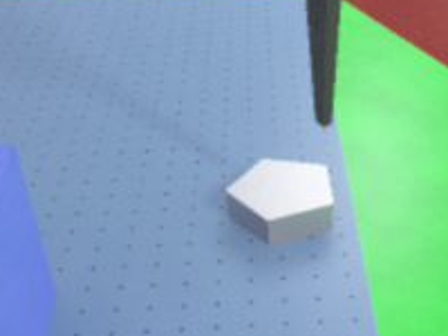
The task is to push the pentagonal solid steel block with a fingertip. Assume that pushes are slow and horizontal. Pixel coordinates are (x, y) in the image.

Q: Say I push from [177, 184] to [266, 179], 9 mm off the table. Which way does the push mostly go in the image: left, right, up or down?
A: right

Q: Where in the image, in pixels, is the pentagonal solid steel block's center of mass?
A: [283, 199]

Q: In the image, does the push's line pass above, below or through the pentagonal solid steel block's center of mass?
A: Above it

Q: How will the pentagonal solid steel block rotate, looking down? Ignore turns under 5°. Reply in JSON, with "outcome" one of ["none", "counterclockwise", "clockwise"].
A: {"outcome": "clockwise"}
